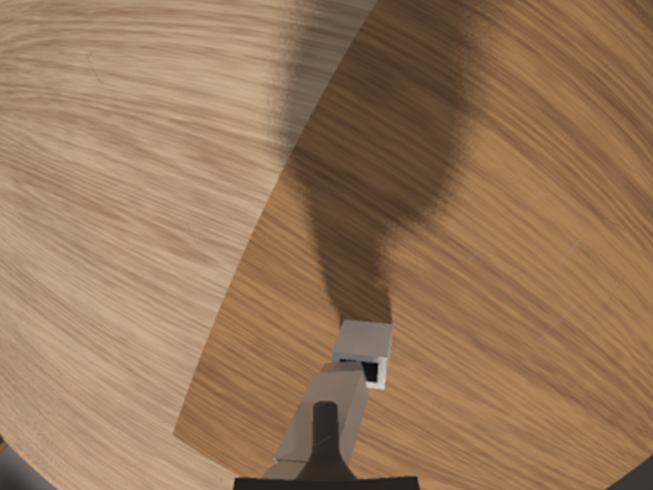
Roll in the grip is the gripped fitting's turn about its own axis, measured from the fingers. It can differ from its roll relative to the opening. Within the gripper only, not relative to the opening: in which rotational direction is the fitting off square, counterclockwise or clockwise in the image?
Counterclockwise
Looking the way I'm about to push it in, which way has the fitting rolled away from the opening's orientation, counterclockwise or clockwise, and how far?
Counterclockwise, 15°.
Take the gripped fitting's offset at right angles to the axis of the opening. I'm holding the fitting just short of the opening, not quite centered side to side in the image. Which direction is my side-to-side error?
Leftward.
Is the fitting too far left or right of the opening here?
left
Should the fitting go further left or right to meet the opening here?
right
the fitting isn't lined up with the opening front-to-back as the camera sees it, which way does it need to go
forward, toward the camera
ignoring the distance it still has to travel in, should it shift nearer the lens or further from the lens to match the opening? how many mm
nearer the lens, 1.3 mm
